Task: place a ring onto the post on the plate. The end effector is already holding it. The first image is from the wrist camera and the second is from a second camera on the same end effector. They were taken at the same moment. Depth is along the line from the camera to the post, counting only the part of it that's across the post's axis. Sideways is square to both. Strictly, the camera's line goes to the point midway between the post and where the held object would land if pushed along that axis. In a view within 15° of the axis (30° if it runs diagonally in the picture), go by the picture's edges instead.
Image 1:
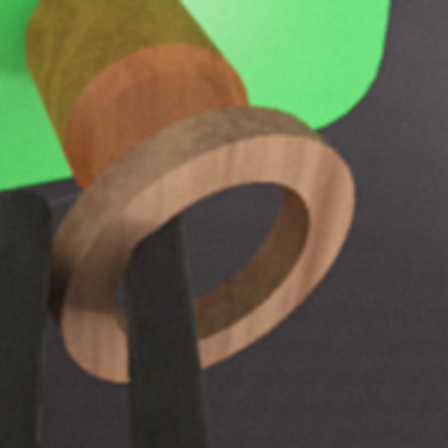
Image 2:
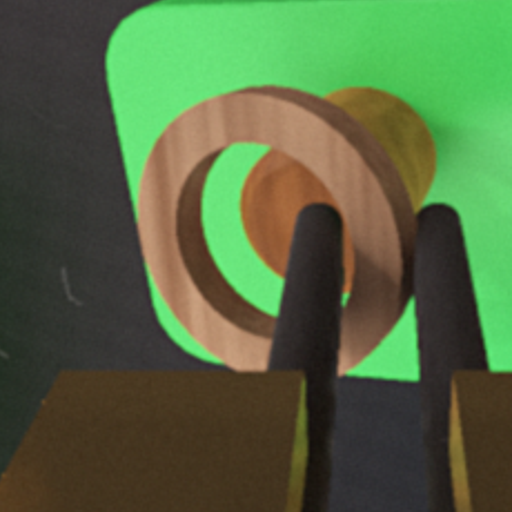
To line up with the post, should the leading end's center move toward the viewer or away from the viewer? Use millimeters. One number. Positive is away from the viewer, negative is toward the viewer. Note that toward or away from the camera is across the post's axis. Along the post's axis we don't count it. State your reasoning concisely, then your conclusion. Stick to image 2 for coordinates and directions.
Image 2: leading end at x=284, y=229, post at x=313, y=227
Image 1: leading end at x=189, y=234, post at x=164, y=140
Let g be the gap along the axis, d the offset away from image 2's camera, and s the offset to the right in image 2
s ≈ -2.5 mm
In image 2 it looks 1.9 mm out along the axis: 0.55 g + 0.84 d + 0.02 s = 1.9
In image 1 it looks 9.4 mm out along the axis: 0.63 g - 0.34 d - 0.7 s = 9.4
Solving: g = 9.9 mm, d = -4.2 mm
Answer: 4.2
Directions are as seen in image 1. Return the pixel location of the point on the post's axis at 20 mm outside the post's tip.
x=236, y=263
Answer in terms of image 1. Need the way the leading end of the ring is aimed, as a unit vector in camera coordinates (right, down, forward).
[-0.41, -0.58, 0.70]
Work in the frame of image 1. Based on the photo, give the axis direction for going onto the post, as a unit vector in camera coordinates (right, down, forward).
[-0.26, -0.52, 0.81]
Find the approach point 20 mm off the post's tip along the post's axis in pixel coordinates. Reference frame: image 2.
x=249, y=315
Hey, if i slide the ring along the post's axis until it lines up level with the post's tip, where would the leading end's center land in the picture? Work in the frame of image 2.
x=314, y=191
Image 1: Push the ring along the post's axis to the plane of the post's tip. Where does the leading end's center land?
x=158, y=177
